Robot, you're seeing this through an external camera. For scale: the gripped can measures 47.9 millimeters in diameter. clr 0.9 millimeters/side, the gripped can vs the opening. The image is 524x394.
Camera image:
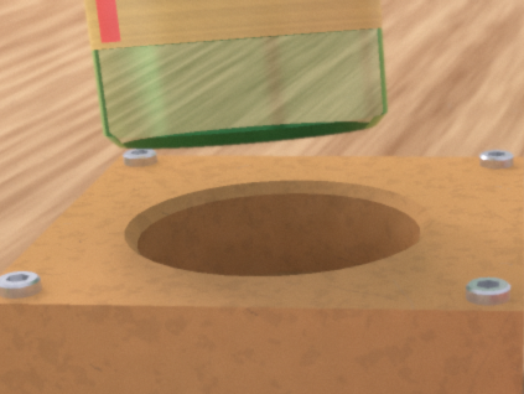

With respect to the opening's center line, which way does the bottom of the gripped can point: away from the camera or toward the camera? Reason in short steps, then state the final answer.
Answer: If it were straight, the gripped can would be seen about 76° from end-on
It's seen about 86° from end-on
Its rear end leans 86 - 76 = 10° away from the camera, so its bottom points toward the camera
Answer: toward
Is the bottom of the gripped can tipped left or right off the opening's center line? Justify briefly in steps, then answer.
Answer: Bottom at [248, 134]
20 mm back along its center line: [235, 9]
If it were straight, that would be at [239, 10]
The difference has a component of 4.4 px left
At about 6.16 px/mm, that's 4.4 / 6.16 = 0.7 mm
Its rear end leans asin(0.7 / 20) = 2° that way, so its bottom points right
Answer: right
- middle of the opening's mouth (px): [279, 223]
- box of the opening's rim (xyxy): [137, 183, 420, 271]
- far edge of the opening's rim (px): [275, 183]
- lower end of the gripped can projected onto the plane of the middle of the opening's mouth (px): [254, 225]
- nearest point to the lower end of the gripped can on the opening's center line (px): [273, 132]
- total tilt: 10°
